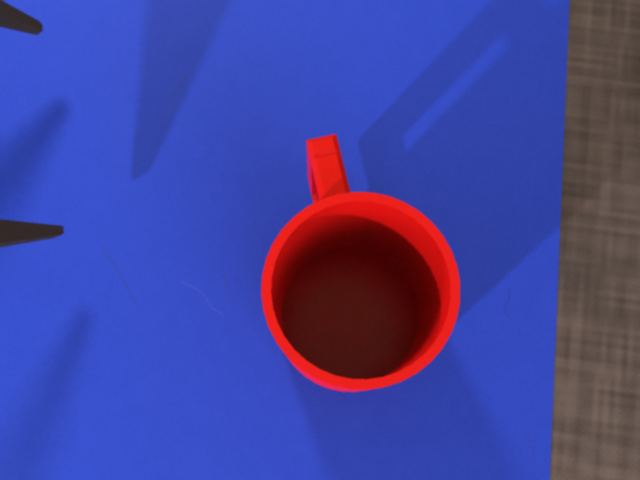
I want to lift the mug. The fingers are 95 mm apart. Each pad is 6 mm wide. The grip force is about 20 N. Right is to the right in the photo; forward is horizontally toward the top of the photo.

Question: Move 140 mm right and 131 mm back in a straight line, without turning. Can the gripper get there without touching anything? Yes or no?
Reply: No
